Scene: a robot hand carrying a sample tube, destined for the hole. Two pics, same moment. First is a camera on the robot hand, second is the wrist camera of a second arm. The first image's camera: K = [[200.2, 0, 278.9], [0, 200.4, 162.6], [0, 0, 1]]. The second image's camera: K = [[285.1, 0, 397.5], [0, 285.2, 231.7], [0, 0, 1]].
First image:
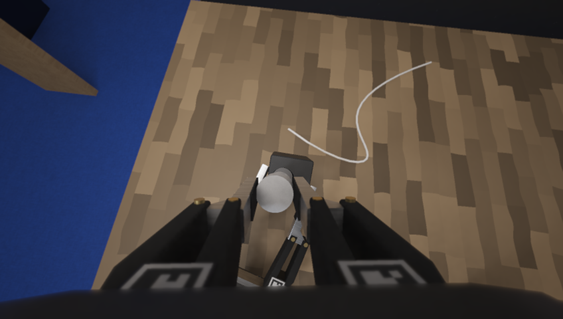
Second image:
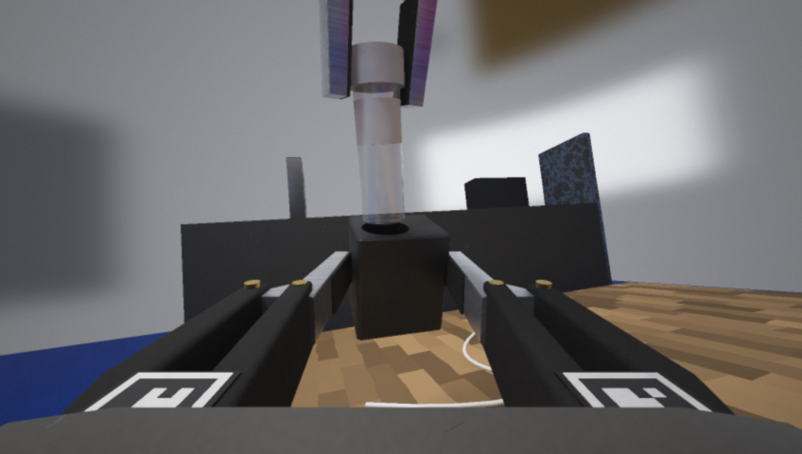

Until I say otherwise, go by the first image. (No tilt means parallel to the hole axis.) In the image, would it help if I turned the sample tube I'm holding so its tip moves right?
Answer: No

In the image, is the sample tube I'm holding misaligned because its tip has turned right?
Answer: Yes

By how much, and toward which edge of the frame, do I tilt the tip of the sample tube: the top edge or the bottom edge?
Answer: 3° toward the top edge
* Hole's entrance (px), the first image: [282, 179]
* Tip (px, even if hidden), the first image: [282, 177]
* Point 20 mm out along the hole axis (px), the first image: [282, 183]
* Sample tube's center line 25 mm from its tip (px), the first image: [280, 181]
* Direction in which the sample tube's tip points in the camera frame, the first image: [0.09, -0.07, 0.99]
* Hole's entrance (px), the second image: [385, 227]
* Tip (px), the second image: [384, 220]
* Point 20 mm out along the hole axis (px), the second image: [386, 187]
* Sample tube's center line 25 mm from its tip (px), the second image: [381, 169]
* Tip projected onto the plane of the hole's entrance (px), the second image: [383, 226]
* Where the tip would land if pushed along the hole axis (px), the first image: [282, 177]
